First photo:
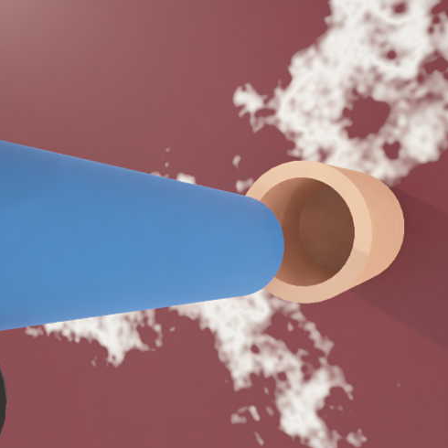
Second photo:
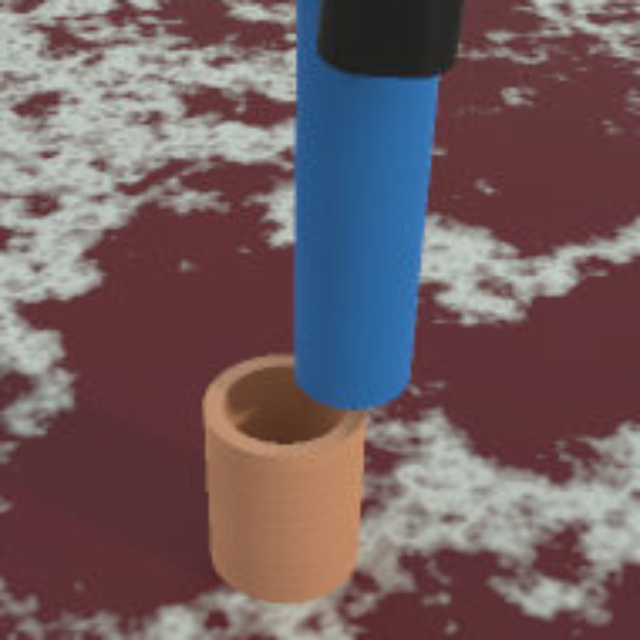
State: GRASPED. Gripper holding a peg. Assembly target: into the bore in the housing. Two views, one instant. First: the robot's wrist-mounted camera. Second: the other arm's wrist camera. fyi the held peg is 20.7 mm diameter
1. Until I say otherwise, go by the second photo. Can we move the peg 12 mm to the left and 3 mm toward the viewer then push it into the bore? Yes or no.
No. Swing the peg's rear end 4° away from the viewer, pivoting on its tip. Then make that move, and push it straight in.
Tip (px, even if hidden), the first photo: x=240, y=245
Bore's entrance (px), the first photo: x=300, y=231
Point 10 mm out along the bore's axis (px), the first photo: x=283, y=233
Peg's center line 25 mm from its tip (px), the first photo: x=178, y=243
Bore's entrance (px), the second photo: x=285, y=403
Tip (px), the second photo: x=351, y=378
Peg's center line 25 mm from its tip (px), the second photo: x=357, y=265
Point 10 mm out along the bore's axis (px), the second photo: x=285, y=358
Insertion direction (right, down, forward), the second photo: [0.01, 0.77, 0.64]
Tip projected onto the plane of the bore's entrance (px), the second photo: x=350, y=396
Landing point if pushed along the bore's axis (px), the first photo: x=248, y=244
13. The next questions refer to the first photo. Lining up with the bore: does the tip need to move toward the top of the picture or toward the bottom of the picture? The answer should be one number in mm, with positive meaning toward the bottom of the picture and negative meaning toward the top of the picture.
-1
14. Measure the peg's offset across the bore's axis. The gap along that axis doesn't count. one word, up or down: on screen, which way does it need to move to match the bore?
up
